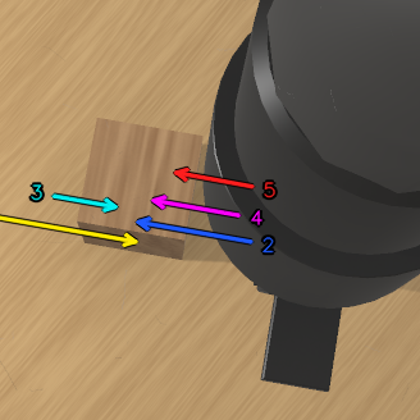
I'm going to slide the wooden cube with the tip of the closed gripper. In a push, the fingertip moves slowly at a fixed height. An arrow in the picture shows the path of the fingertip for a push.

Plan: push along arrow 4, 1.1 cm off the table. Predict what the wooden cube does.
It slides along with almost no turn.

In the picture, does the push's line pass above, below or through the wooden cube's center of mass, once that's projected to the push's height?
Through it

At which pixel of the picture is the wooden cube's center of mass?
(141, 191)

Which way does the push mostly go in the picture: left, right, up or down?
left

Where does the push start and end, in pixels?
From (238, 215) to (153, 200)
